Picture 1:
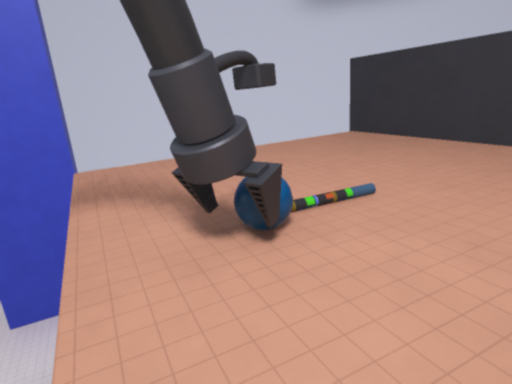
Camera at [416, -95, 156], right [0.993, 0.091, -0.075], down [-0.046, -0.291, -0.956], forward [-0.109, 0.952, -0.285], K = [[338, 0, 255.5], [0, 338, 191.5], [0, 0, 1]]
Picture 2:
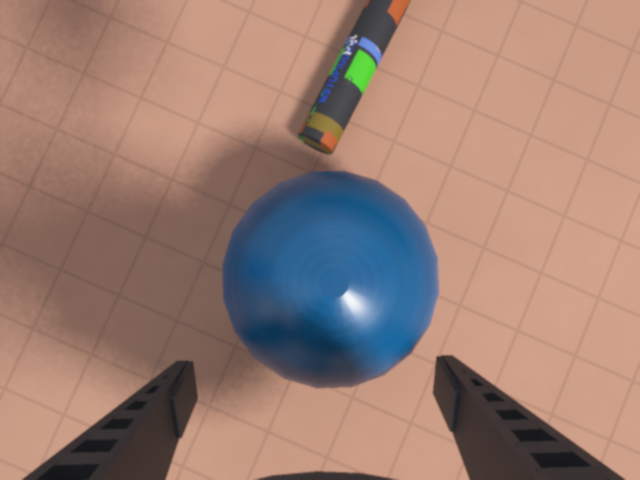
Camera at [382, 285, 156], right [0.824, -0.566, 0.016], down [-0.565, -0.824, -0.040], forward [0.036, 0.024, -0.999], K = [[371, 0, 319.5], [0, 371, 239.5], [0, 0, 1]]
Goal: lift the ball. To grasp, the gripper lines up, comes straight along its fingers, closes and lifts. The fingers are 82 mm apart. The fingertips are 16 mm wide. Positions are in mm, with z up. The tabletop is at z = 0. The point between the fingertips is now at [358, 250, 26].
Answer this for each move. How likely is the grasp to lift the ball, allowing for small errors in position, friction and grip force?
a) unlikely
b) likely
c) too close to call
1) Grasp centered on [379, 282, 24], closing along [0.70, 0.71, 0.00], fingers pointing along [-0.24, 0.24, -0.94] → b
